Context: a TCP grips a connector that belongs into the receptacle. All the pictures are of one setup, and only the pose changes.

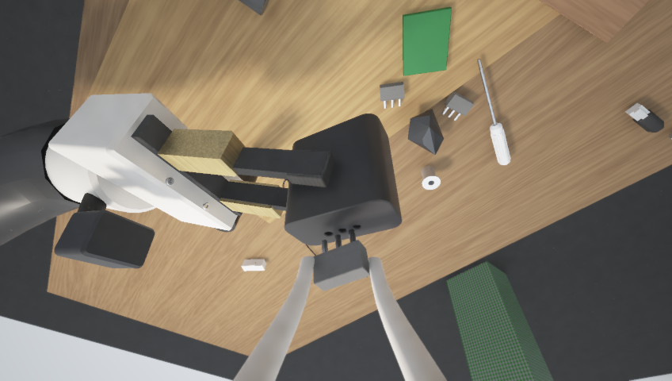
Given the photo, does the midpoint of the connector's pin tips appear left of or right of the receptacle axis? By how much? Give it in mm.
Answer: left, 2.5 mm
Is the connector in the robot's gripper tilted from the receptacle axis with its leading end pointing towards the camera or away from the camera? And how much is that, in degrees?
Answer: away, 11°
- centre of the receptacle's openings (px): [342, 230]
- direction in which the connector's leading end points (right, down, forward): [-0.08, -0.70, 0.71]

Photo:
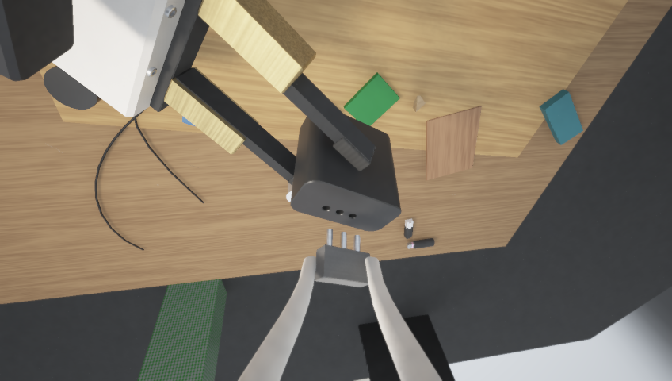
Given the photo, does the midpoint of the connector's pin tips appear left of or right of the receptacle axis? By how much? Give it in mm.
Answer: right, 1.9 mm
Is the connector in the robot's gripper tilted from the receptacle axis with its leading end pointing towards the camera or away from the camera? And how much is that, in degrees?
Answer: towards, 6°
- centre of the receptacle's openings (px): [339, 212]
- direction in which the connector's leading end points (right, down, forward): [0.02, -0.86, 0.51]

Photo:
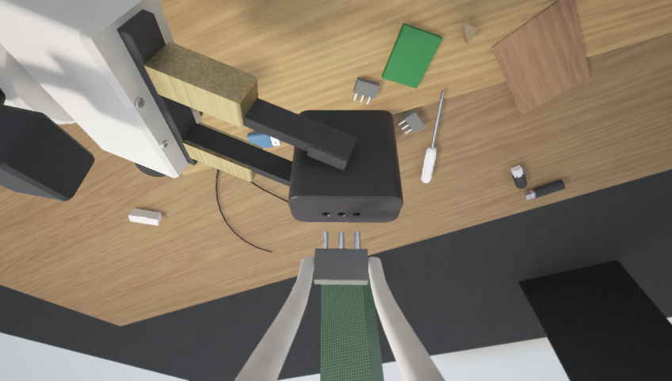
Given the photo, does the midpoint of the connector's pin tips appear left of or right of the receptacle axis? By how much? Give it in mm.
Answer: 0.0 mm
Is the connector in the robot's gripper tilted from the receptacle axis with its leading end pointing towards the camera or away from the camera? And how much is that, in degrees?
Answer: 0°
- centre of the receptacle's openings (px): [341, 214]
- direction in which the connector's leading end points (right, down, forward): [0.02, -0.86, 0.51]

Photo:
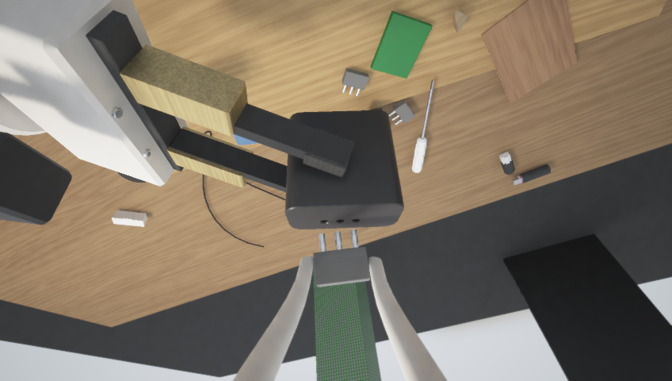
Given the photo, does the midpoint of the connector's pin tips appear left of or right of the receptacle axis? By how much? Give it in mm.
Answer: left, 1.8 mm
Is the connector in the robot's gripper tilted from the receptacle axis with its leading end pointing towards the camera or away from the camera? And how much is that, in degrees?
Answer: towards, 4°
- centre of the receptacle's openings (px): [340, 221]
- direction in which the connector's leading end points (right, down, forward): [-0.11, -0.91, 0.40]

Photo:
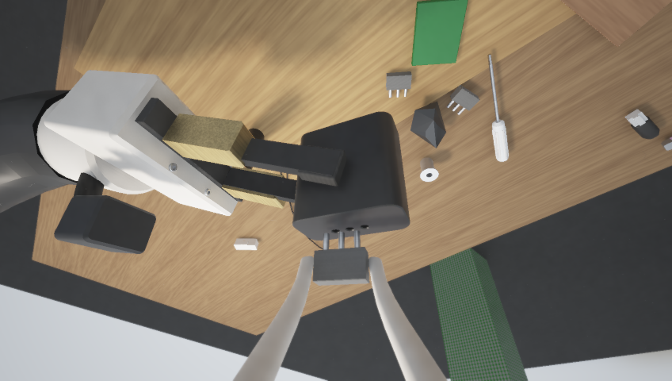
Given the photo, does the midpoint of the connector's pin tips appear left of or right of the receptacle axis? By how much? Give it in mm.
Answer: left, 4.4 mm
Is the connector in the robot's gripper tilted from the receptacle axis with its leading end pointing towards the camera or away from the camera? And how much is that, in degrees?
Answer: 0°
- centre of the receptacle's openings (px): [350, 229]
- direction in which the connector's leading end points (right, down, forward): [0.02, -0.86, 0.51]

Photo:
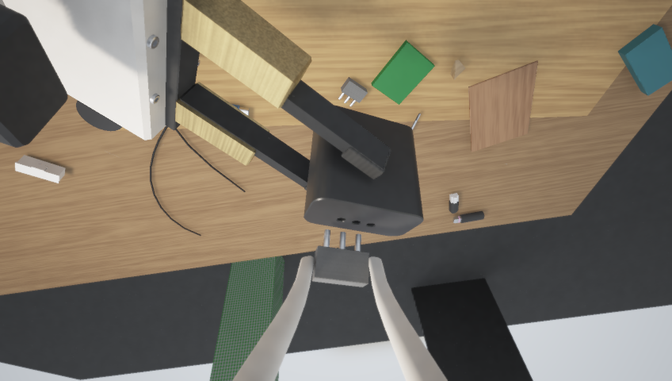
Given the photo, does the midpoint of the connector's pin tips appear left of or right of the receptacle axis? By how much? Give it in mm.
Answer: left, 6.5 mm
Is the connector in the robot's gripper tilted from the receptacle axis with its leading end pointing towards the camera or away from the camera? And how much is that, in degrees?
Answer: towards, 1°
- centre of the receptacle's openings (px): [356, 222]
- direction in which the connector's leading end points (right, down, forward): [0.07, -0.87, 0.48]

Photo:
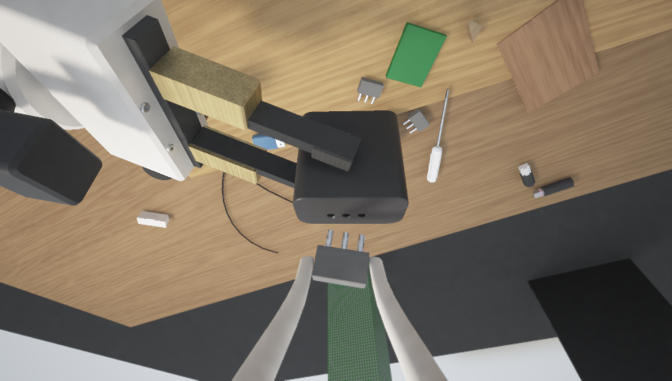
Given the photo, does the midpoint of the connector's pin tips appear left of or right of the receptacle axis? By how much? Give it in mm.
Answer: left, 0.1 mm
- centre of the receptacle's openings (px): [346, 215]
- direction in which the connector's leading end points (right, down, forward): [0.16, -0.85, 0.50]

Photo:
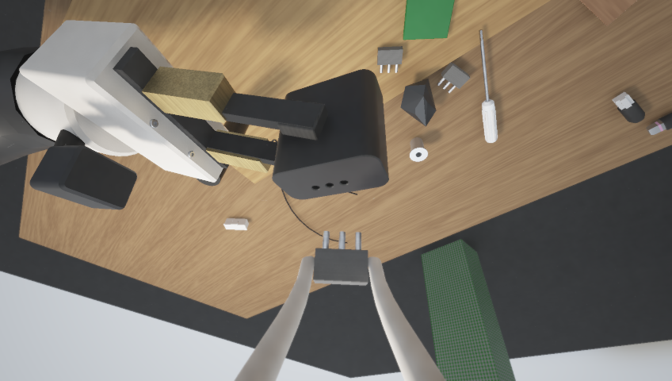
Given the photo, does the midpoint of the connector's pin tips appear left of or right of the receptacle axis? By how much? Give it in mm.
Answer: right, 7.2 mm
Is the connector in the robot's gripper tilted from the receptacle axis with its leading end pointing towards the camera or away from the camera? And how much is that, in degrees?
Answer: towards, 2°
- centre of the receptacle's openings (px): [329, 185]
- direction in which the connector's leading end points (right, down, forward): [0.04, -0.89, 0.45]
